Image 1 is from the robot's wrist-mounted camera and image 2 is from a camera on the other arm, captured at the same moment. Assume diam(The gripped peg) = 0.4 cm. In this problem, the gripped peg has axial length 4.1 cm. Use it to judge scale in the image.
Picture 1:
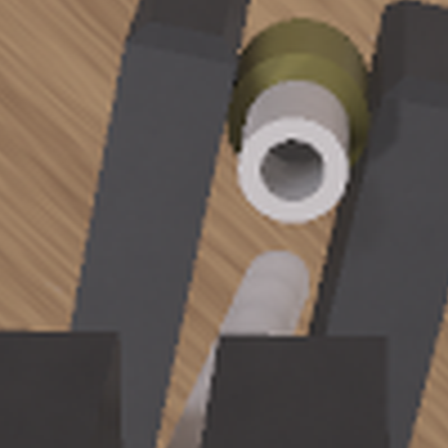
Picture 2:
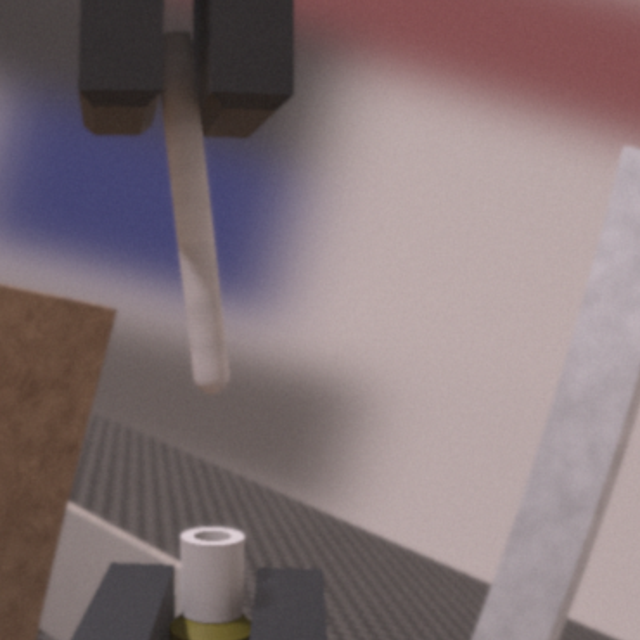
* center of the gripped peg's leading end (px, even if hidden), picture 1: [282, 270]
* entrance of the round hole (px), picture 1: [292, 170]
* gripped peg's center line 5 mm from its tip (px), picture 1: [269, 302]
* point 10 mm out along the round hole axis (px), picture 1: [288, 217]
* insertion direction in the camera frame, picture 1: [0.06, -0.27, 0.96]
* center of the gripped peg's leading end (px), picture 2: [213, 392]
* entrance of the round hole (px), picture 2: [212, 535]
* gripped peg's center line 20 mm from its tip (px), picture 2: [193, 216]
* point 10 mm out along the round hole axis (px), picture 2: [213, 452]
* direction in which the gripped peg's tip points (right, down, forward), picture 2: [0.11, 0.96, 0.28]
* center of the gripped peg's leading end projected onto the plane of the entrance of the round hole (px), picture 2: [212, 538]
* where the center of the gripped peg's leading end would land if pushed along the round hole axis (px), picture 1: [291, 184]
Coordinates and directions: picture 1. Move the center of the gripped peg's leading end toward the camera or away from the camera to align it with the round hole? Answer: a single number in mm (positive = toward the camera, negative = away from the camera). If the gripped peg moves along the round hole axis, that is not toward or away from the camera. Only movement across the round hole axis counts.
1.0
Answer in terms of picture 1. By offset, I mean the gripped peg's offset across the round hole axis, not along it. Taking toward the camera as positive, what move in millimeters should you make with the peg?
1.0 mm
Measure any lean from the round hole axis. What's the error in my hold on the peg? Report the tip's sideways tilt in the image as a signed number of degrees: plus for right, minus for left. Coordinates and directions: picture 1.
7°
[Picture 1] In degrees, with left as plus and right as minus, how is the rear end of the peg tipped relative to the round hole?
+7°
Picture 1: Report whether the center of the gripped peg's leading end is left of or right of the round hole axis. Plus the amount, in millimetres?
0.0 mm
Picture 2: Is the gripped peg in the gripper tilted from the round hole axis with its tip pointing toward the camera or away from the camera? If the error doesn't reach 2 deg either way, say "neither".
away
